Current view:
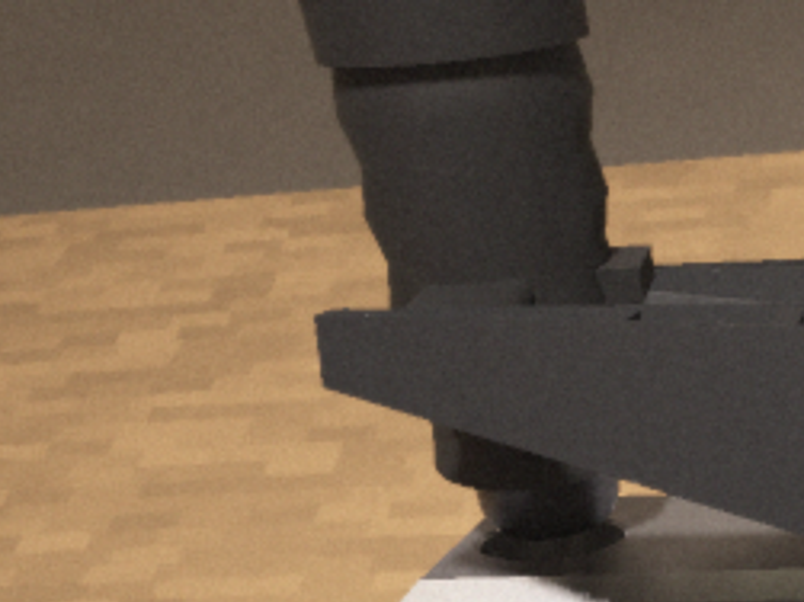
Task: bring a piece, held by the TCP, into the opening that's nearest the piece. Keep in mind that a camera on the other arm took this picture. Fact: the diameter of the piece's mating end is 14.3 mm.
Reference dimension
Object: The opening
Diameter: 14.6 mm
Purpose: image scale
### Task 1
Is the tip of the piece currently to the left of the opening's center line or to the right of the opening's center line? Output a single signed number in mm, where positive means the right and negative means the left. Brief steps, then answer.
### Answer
Tip at (554, 511), opening at (552, 536)
Gap along the axis ≈ 1.9 mm
Pushed straight in, it lands at (556, 529)
Its miss has a component of 5.6 px to the right
Scale that way ≈ 9.85 px/mm
Offset = 5.6 / 9.85 = 0.6 mm
Final answer: 0.6

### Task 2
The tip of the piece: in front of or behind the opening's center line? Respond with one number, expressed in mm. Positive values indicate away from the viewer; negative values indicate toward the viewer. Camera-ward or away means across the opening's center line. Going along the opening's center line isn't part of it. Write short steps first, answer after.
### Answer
Tip at (554, 511), opening at (552, 536)
Gap along the axis ≈ 1.9 mm
Pushed straight in, it lands at (556, 529)
Its miss has a component of 6.5 px away from the viewer
Scale that way ≈ 2.68 px/mm
Offset = 6.5 / 2.68 = 2.4 mm
Final answer: 2.4

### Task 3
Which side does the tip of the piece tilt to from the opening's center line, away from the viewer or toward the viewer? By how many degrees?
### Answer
10° away

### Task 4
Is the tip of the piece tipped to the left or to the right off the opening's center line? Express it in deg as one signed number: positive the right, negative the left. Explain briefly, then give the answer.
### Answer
Tip at (554, 511)
30 mm back along its center line: (484, 186)
If it were straight, that would be at (504, 178)
The difference has a component of 20.3 px to the left
At about 11.69 px/mm, that's 20.3 / 11.69 = 1.7 mm
Its back end leans asin(1.7 / 30) = 3° that way, so its tip points to the right
Final answer: 3

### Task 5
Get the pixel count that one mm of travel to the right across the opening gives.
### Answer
10.0
